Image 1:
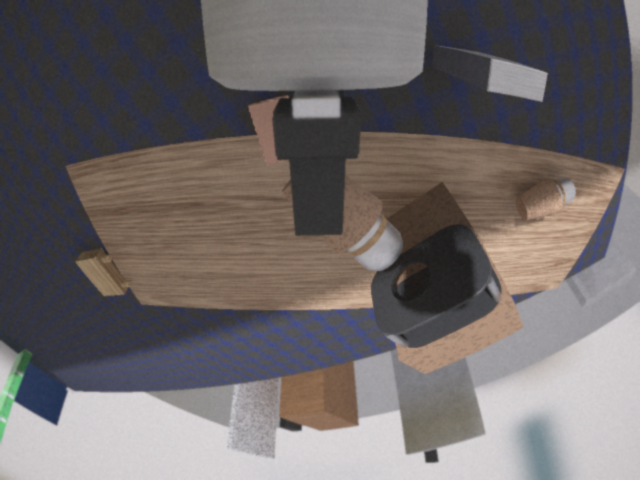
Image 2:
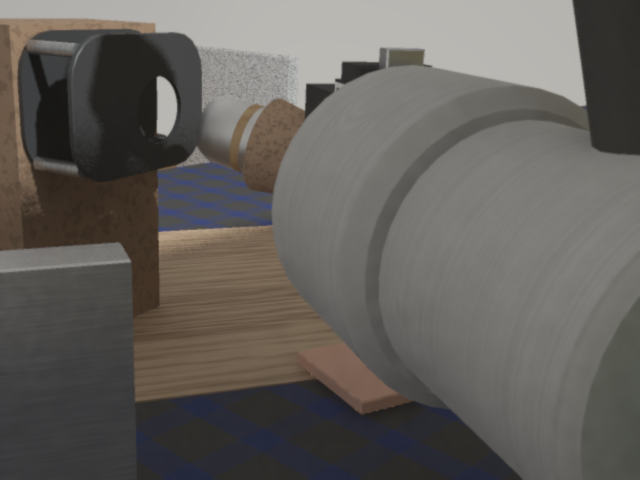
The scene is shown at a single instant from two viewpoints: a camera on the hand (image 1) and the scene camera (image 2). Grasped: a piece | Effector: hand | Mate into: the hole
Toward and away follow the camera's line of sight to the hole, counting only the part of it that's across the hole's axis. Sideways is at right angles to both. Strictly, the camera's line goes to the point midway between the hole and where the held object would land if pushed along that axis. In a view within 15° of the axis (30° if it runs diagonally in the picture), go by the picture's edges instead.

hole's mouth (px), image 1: (410, 280)
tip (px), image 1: (387, 254)
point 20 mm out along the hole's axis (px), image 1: (393, 263)
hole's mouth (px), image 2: (160, 110)
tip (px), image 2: (211, 125)
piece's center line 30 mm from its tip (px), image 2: (280, 149)
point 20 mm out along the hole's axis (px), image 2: (201, 115)
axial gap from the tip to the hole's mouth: 25.0 mm
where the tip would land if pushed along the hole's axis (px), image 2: (160, 118)
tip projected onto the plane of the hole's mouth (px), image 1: (408, 276)
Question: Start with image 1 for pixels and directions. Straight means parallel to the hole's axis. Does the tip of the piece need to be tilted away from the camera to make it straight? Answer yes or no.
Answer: yes
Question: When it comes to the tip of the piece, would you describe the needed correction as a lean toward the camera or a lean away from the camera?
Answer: Away
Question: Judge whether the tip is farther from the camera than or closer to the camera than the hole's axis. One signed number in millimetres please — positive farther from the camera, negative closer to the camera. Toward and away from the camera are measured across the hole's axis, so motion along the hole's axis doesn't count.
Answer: 3.0
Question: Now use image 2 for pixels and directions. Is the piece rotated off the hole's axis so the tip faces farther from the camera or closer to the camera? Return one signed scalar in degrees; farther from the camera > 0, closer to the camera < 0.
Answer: -8.1
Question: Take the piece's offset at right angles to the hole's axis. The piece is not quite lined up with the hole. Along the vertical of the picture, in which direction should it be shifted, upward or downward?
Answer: Upward
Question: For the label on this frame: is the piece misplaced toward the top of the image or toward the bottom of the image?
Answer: Bottom
